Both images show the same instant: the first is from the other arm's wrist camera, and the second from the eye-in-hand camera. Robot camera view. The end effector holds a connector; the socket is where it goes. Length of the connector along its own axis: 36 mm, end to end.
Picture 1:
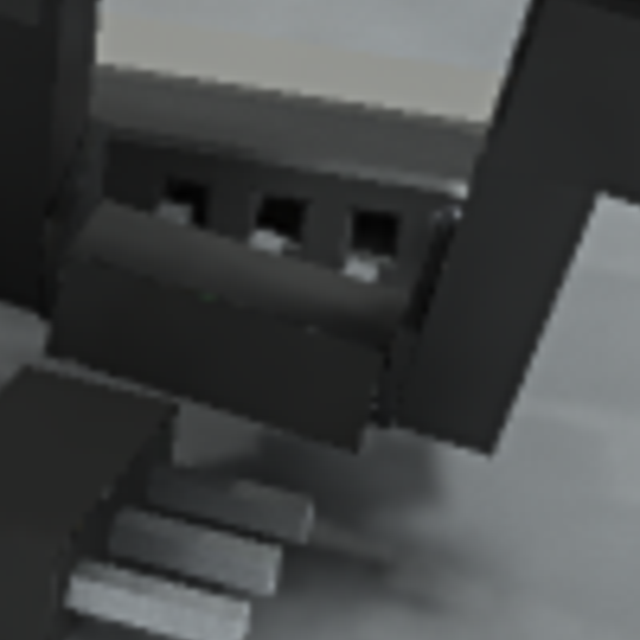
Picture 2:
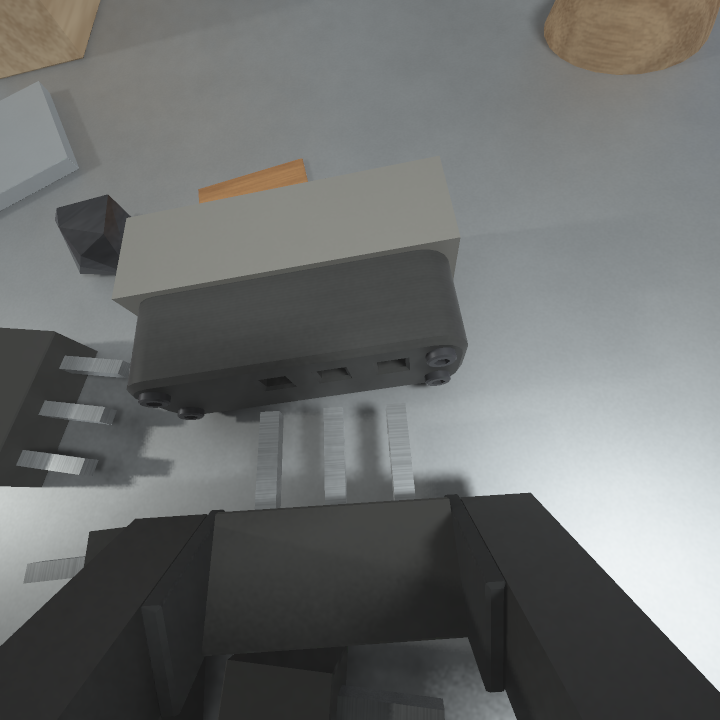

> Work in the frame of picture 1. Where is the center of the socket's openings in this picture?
(277, 220)
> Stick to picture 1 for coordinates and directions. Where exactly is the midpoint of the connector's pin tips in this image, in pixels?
(266, 246)
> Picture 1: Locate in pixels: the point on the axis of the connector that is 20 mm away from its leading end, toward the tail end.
(237, 303)
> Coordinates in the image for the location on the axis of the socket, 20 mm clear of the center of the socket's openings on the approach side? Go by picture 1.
(256, 281)
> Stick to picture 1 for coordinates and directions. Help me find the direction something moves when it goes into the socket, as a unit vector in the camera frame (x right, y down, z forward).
[0.21, -0.44, 0.87]
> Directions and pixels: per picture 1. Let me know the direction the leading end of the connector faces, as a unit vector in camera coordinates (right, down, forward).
[0.24, -0.40, 0.88]
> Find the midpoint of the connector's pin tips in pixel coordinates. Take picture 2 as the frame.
(333, 410)
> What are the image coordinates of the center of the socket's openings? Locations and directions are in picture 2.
(332, 375)
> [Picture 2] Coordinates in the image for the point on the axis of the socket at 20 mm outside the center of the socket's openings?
(340, 480)
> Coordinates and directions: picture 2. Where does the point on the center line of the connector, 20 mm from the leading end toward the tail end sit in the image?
(336, 522)
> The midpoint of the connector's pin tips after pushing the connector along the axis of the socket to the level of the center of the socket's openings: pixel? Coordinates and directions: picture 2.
(331, 377)
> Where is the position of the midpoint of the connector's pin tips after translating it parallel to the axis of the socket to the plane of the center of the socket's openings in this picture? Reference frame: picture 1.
(273, 226)
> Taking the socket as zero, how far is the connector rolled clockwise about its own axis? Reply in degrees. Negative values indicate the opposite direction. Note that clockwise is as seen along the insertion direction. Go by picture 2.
7
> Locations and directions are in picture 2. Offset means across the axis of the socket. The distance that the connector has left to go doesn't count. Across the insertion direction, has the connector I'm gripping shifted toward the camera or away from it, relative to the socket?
It has shifted away from the camera.
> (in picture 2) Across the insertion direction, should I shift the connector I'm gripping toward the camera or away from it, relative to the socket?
I should shift it toward the camera.
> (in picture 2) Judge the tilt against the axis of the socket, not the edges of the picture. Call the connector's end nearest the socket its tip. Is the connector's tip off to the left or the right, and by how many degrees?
The right, 3°
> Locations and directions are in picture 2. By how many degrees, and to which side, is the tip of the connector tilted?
3° to the right
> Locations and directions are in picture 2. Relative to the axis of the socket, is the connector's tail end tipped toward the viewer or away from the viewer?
Toward
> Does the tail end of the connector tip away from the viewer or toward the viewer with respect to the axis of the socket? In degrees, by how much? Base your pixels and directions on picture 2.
2° toward
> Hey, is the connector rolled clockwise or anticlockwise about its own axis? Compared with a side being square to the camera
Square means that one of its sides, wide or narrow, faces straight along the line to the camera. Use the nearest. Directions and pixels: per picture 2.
Anticlockwise
